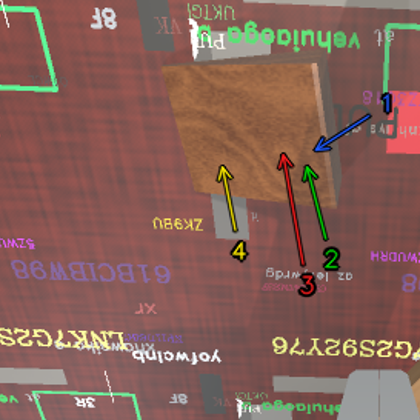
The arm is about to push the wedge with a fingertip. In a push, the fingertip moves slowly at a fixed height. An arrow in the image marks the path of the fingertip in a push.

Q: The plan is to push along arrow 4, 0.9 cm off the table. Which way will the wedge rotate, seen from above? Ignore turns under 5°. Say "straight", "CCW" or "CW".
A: CW
